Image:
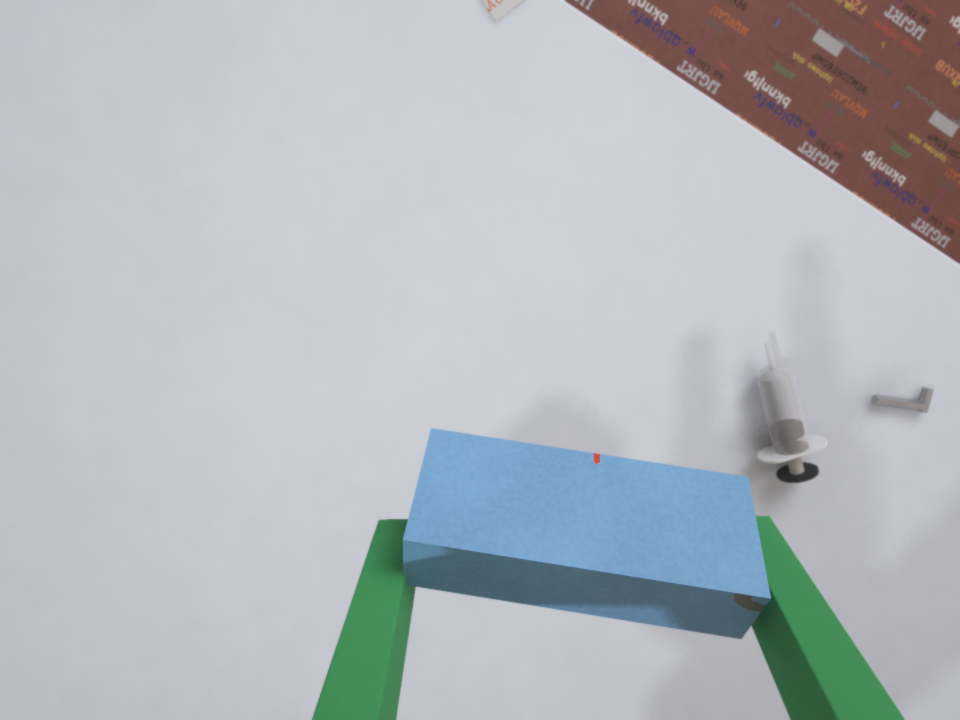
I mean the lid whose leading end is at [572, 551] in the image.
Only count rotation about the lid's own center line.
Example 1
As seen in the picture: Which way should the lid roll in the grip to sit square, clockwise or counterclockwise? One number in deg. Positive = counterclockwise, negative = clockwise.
7
